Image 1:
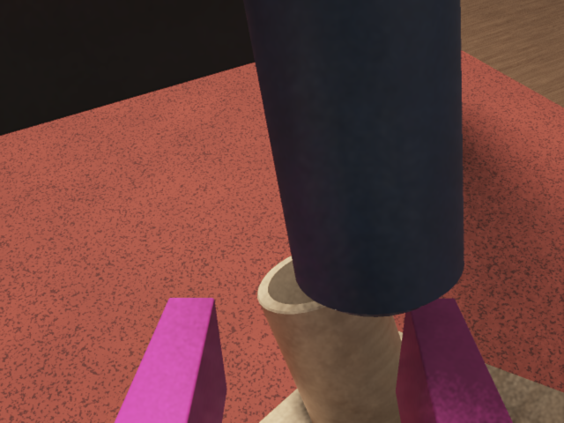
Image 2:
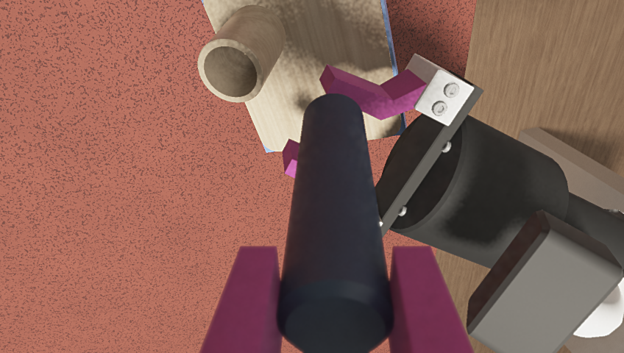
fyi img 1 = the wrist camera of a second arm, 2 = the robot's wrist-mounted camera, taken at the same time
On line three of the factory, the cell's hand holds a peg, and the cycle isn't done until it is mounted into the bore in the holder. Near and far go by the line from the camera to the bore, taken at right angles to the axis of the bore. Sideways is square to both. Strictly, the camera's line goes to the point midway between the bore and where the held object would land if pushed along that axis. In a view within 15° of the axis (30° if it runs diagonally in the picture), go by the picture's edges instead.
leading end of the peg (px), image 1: (377, 273)
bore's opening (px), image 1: (313, 273)
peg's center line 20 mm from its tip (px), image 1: (363, 135)
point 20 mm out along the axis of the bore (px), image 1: (284, 198)
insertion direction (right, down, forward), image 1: [0.34, 0.87, 0.36]
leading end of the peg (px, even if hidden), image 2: (333, 119)
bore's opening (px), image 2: (230, 72)
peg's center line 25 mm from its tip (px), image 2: (333, 153)
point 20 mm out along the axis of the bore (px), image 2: (213, 96)
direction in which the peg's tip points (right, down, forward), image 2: [0.04, -0.54, 0.84]
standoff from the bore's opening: 21.4 mm
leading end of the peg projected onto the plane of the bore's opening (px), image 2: (340, 91)
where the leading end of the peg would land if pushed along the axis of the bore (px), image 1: (416, 390)
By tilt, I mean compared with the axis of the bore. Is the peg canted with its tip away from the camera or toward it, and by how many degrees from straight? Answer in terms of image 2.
Tip away from the camera, 10.6°
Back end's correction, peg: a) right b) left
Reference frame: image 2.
b
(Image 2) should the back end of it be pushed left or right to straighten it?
left
